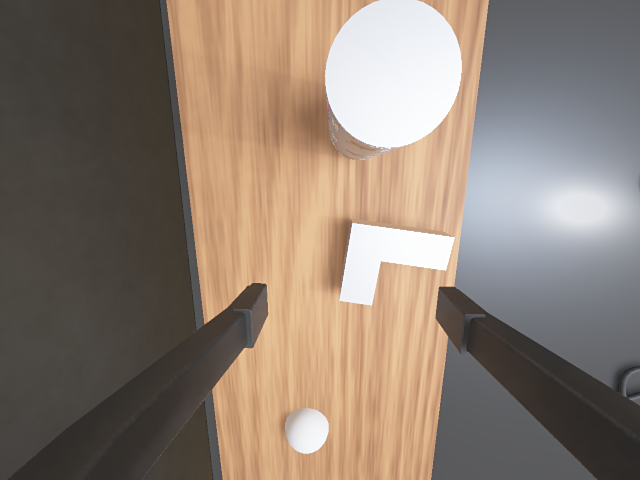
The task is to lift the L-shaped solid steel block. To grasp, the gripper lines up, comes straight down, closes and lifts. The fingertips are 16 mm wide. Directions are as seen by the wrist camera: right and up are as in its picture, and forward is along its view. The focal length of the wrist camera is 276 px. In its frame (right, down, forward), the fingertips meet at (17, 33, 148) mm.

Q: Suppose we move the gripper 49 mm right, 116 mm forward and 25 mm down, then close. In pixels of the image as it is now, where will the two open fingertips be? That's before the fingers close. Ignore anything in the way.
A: (341, 299) and (436, 301)

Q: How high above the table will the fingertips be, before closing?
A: 12 mm

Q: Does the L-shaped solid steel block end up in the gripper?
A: No.
